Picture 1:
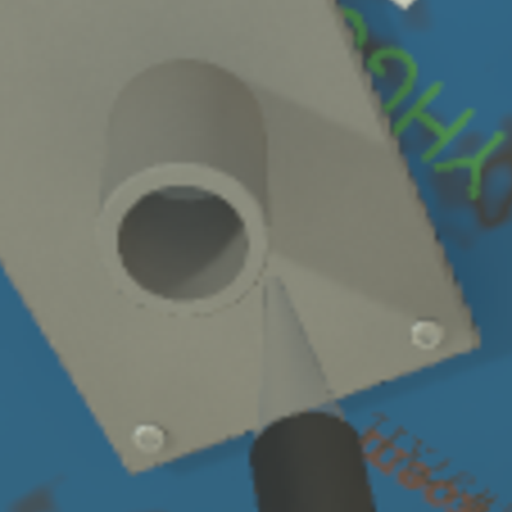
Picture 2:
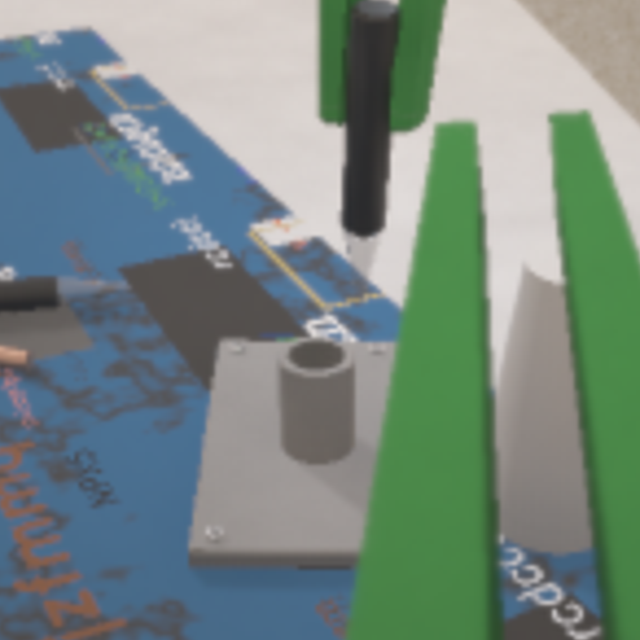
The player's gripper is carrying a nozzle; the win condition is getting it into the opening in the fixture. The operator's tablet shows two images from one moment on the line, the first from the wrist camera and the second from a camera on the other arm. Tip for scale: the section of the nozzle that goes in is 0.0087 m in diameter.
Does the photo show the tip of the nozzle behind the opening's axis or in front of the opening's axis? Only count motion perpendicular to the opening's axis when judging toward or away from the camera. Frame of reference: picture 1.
in front
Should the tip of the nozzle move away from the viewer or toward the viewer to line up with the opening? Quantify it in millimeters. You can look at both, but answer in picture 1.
away, 3.7 mm
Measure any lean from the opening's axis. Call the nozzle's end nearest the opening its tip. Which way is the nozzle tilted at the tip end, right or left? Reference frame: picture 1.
Left
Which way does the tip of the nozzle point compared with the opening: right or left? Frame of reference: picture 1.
Left
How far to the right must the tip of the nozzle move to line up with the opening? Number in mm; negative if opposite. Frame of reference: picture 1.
-9.1
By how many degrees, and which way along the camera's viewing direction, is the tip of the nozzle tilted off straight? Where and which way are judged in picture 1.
9° toward the camera
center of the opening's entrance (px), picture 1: [183, 244]
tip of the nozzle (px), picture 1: [272, 282]
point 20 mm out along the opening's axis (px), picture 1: [179, 348]
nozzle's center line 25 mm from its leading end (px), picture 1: [308, 465]
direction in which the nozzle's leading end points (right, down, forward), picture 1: [-0.13, -0.75, 0.64]
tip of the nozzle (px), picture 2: [358, 304]
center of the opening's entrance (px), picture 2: [316, 355]
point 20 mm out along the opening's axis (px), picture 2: [315, 280]
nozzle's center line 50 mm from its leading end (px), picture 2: [369, 120]
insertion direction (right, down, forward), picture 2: [-0.05, 0.94, 0.33]
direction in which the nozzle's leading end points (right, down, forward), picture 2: [-0.09, 0.86, 0.50]
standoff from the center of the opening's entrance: 13.9 mm
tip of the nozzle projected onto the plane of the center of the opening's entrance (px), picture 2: [358, 356]
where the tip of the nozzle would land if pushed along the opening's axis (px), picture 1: [270, 213]
